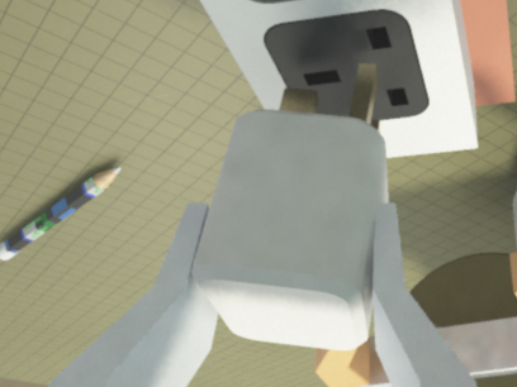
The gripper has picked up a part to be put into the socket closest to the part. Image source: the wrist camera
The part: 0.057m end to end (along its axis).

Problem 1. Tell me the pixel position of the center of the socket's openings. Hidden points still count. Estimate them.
(351, 74)
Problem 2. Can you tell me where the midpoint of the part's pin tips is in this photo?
(332, 95)
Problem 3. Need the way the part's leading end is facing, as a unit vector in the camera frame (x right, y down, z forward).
[0.12, -0.86, 0.49]
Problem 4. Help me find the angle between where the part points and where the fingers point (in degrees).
16°
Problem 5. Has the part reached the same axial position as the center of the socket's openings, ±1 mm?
No
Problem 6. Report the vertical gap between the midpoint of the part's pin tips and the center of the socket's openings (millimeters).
5.9 mm
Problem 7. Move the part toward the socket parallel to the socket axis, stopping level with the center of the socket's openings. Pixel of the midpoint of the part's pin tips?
(333, 77)
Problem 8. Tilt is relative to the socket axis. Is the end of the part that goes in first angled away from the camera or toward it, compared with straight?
toward
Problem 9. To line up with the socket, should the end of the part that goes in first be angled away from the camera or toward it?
away
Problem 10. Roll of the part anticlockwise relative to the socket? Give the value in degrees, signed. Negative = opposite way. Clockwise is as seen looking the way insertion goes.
-11
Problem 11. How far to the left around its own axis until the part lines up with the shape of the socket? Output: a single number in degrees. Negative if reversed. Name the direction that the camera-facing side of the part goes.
11
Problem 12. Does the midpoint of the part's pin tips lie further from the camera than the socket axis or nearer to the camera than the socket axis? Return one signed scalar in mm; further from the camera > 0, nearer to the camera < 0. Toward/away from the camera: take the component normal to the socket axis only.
1.6
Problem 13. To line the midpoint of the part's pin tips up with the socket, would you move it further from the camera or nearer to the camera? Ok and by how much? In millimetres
Nearer, 1.6 mm
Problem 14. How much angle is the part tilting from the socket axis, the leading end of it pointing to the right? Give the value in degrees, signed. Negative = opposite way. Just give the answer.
7
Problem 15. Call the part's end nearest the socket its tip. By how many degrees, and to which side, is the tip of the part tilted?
7° to the right
